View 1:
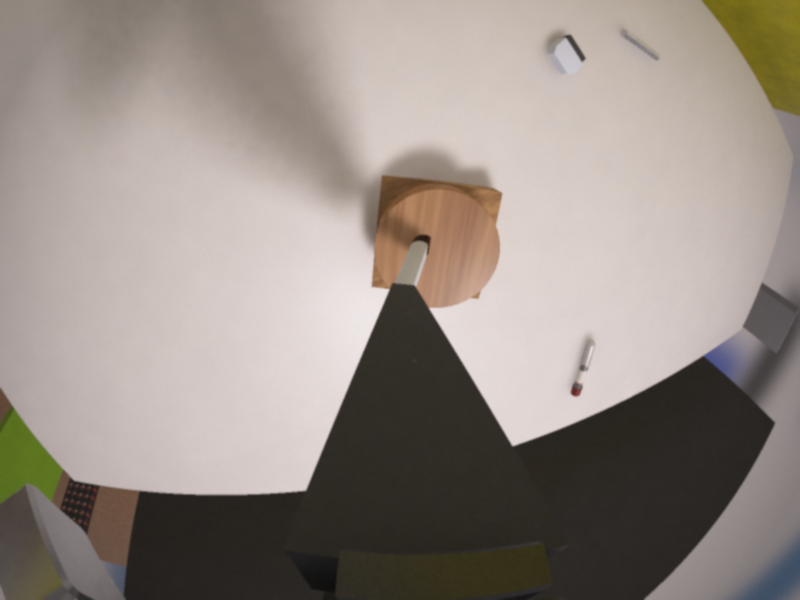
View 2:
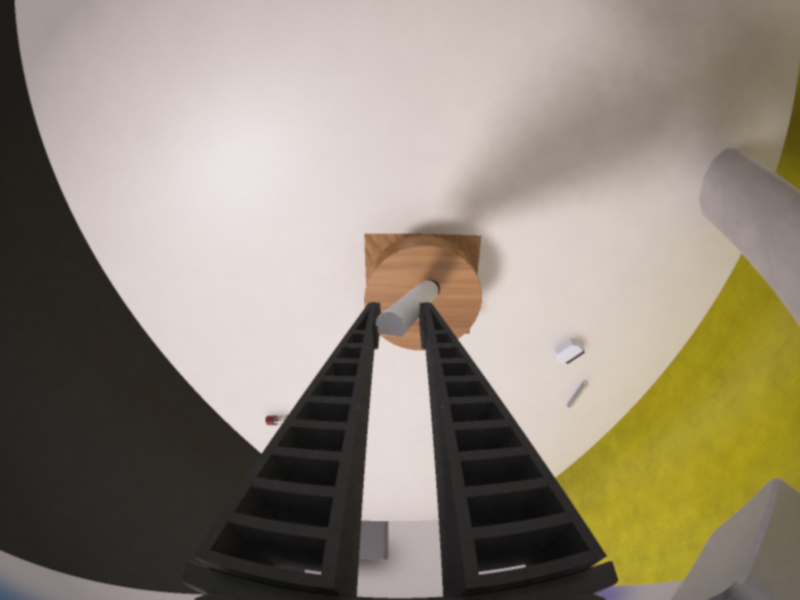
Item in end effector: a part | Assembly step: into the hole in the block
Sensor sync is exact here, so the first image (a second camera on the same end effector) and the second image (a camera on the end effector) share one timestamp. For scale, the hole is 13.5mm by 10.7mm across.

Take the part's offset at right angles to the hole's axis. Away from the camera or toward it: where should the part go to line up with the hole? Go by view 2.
Away from it

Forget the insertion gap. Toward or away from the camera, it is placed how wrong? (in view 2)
Too much toward the camera

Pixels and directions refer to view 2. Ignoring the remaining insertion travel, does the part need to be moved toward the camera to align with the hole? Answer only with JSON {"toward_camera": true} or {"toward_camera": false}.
{"toward_camera": false}

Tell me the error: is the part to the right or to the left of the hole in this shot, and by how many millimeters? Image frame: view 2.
To the left, 1.4 millimeters

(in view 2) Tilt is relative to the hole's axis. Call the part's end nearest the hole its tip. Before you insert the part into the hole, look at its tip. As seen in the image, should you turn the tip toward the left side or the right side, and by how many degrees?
The left side, 15 degrees

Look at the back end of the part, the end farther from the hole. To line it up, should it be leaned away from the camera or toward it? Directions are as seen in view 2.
Away
